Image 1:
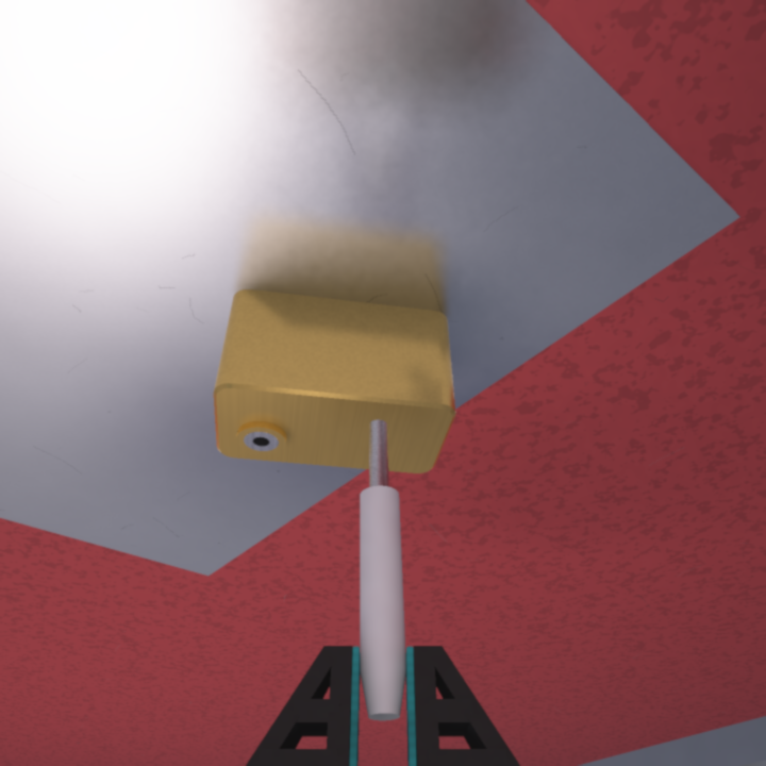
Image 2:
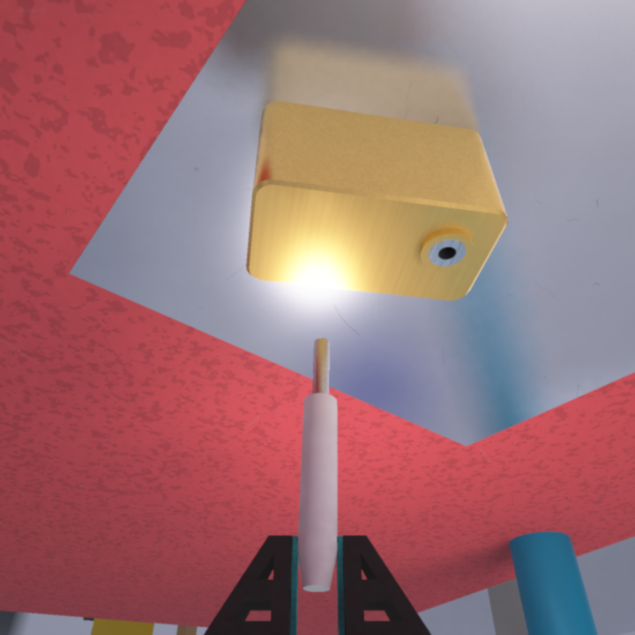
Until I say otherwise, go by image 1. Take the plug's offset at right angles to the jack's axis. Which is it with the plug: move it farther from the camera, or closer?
Move it farther from the camera, 25 mm.
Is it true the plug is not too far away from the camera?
Yes
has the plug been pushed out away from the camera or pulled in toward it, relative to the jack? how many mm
pulled in toward the camera, 25 mm
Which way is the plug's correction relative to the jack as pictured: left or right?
Left
